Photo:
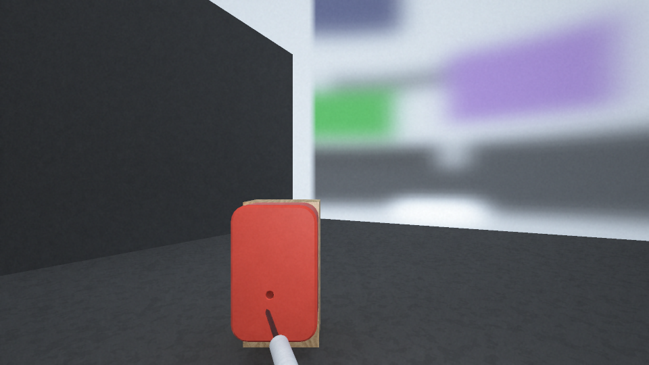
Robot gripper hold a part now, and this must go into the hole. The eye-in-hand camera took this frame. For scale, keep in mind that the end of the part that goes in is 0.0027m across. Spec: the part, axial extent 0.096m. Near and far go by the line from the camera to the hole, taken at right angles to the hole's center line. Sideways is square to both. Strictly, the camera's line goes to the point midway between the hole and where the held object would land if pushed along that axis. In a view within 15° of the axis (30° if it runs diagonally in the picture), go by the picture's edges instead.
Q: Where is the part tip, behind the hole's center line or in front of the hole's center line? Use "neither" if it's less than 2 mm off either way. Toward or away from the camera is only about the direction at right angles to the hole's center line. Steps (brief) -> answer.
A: Leading end at x=266, y=309, hole at x=269, y=295
Gap along the axis ≈ 7.1 mm
Pushed straight in, it lands at x=269, y=304
Its miss has a component of 8.0 px away from the viewer
Scale that way ≈ 1.71 px/mm
Offset = 8.0 / 1.71 = 4.7 mm
Answer: behind
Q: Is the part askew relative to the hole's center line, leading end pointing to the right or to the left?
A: left
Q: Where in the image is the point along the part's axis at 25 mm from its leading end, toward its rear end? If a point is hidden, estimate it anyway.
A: x=274, y=330
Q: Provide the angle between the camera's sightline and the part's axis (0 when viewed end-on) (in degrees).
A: 24
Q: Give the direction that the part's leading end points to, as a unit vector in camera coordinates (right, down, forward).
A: [-0.35, 0.00, 0.94]
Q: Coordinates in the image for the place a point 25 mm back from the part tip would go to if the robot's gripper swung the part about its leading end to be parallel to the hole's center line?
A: x=255, y=332
